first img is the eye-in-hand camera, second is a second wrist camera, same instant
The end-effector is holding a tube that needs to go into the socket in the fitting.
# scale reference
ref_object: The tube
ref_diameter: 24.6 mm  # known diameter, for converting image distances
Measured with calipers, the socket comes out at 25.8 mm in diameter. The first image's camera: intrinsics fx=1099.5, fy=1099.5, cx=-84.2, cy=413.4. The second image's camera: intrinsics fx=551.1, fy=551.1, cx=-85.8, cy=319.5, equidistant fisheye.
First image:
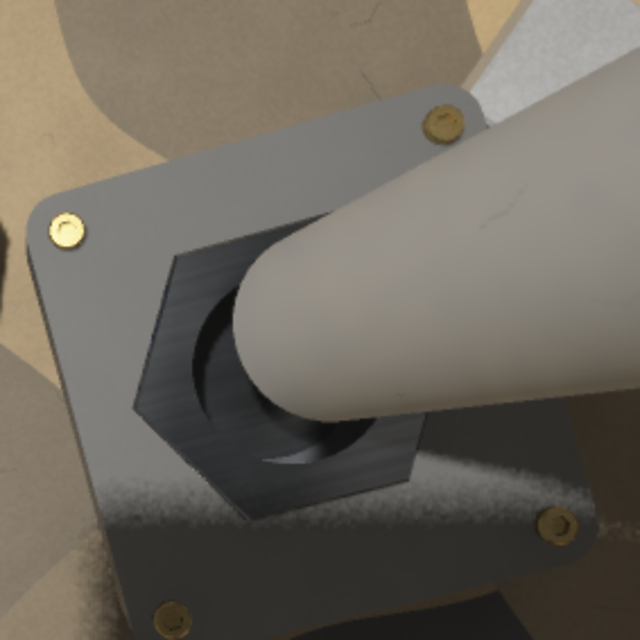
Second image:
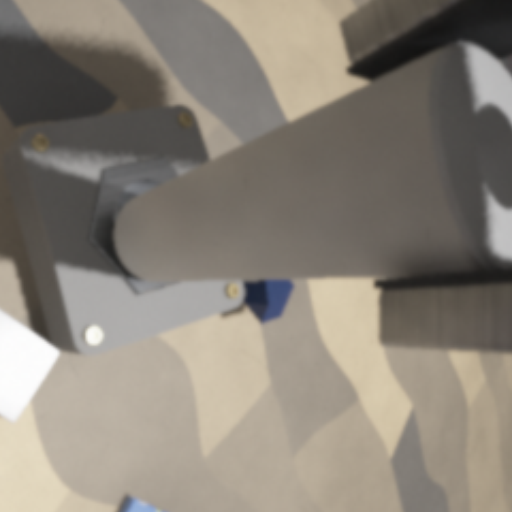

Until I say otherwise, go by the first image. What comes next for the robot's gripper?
Tilt the tube's back end 10 deg to the left and 3 deg toward the bottom of the picture, pivoting on its leading end. Move the tube 3.1 mm to the left and 5.1 mm toward the bottom of the picture. Then slide it straight in.
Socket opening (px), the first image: (291, 366)
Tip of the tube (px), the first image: (327, 324)
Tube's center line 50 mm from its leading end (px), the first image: (596, 240)
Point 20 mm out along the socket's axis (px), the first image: (333, 359)
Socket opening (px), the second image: (153, 223)
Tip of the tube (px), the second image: (156, 237)
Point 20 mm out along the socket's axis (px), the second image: (191, 211)
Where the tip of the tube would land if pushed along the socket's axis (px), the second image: (145, 240)
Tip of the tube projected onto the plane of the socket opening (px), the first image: (315, 328)
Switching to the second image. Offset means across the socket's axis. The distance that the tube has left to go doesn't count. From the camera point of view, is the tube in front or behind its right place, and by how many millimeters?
In front, 4.4 mm
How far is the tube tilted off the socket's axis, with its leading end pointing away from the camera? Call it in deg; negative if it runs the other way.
10
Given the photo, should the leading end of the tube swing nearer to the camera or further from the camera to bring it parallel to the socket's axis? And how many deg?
Nearer, 10 deg
